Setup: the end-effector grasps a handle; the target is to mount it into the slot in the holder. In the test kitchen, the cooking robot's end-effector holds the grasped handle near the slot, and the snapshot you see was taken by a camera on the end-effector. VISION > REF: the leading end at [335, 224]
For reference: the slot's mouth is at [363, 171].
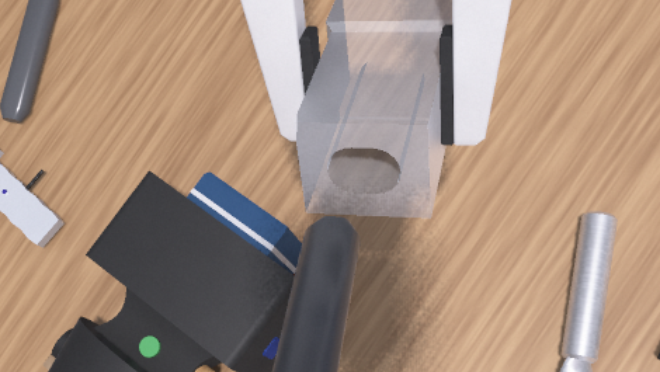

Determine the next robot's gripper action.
Swing the handle's tail end 4° to the left and 3° nearer to the camera, pivoting on its leading end. Turn it 7° anticlockwise, as seen from its tail end. Shift the handle 2.2 mm to the right and 14.5 mm nearer to the camera. Then slide it straight in.

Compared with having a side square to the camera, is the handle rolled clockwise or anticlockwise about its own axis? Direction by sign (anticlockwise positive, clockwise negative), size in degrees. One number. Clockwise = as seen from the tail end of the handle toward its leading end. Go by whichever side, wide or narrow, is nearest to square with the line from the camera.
8
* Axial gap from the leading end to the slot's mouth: 0.4 mm
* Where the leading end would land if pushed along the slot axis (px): [335, 223]
